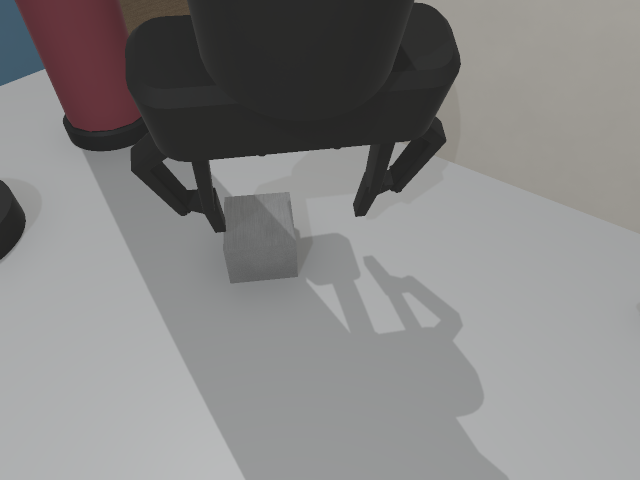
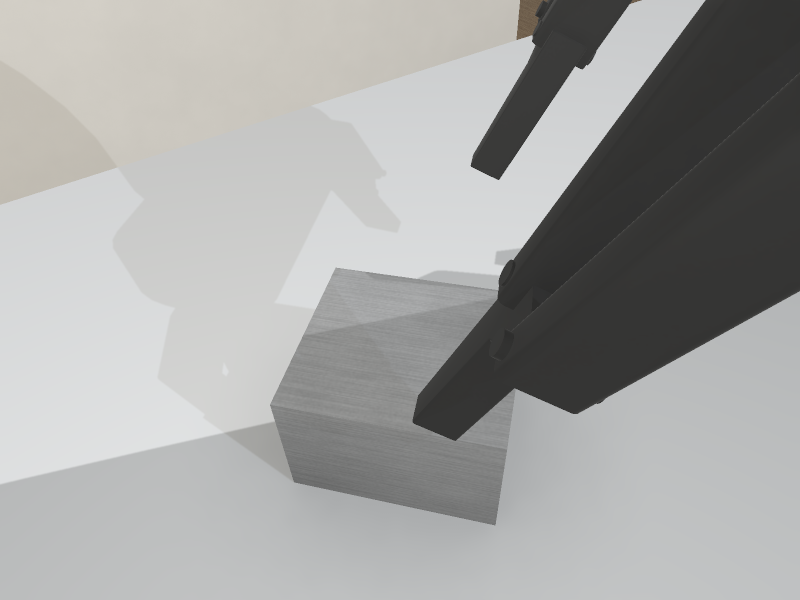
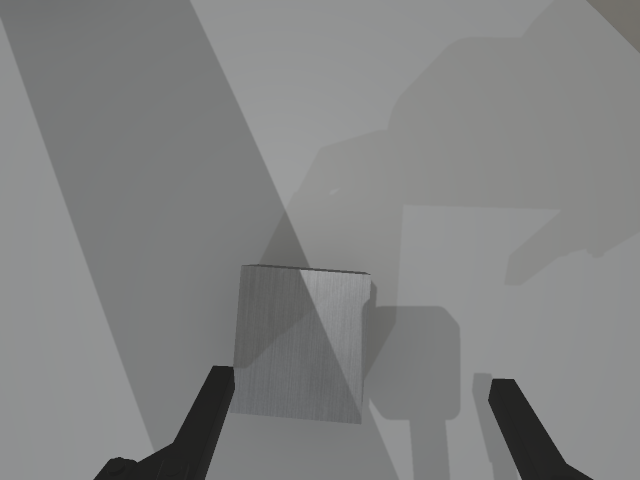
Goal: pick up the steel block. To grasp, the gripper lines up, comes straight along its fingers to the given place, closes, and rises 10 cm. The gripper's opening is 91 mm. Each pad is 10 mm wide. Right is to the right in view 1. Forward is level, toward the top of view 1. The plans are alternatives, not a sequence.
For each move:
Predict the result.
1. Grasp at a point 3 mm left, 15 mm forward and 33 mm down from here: A finger hits the steel block on the way in.
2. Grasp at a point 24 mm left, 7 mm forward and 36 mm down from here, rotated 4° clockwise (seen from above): It's held firmly, and lifts cleanly.
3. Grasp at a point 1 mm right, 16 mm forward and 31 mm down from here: A finger hits the steel block on the way in.
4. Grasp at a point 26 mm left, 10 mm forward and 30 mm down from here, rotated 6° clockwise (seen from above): It's held firmly, and lifts cleanly.
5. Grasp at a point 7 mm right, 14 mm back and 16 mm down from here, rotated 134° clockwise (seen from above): It slips out as the fingers close.
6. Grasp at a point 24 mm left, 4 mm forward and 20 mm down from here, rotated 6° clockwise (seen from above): It's held firmly, and lifts cleanly.
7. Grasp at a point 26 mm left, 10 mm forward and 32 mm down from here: It's held firmly, and lifts cleanly.
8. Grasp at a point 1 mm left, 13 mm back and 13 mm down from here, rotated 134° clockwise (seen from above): It slips out as the fingers close.
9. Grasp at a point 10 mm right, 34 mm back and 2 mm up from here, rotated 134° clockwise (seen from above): The fingers miss it, and close on air.
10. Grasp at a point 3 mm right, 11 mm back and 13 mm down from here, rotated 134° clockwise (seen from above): It slips out as the fingers close.
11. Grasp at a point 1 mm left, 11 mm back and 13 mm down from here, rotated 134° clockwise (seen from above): It slips out as the fingers close.
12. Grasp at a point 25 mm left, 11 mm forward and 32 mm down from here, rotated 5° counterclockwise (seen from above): It's held firmly, and lifts cleanly.
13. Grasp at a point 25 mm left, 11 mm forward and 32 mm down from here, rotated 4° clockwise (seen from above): It's held firmly, and lifts cleanly.
